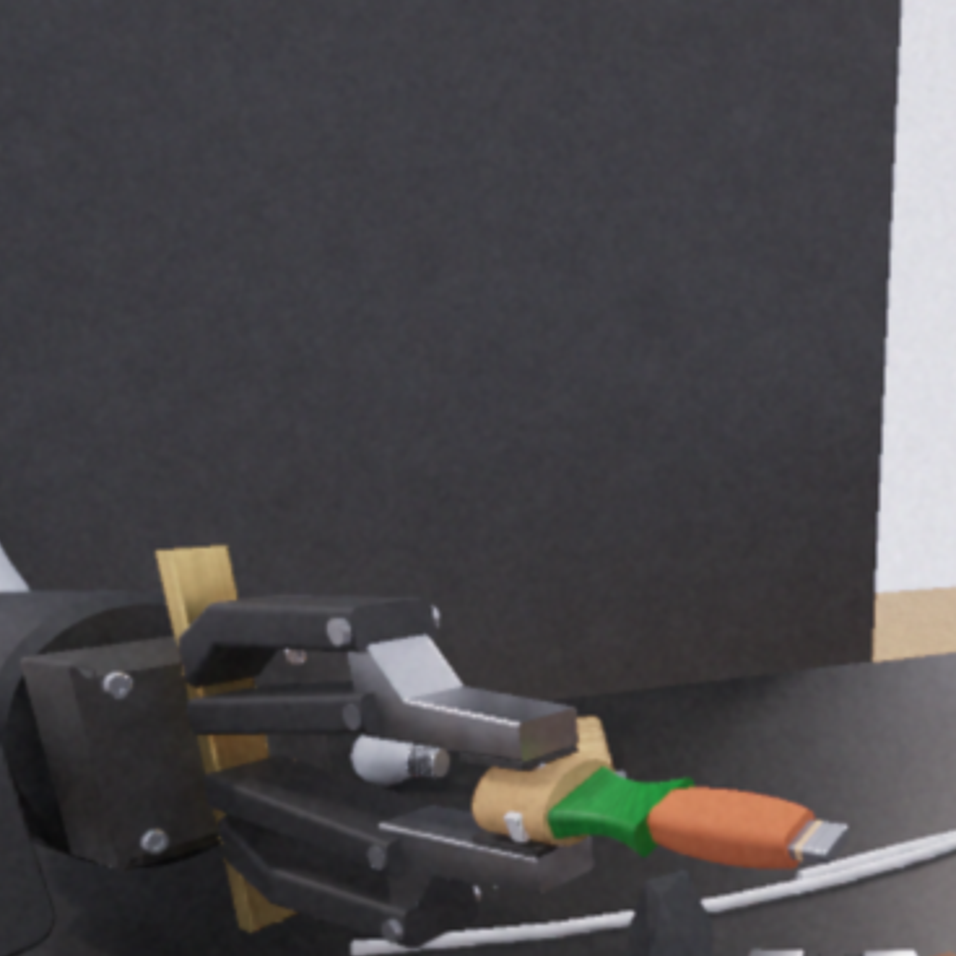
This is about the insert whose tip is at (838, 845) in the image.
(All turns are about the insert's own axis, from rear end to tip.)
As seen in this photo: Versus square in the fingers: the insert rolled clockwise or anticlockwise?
anticlockwise
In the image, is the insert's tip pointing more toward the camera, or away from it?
toward
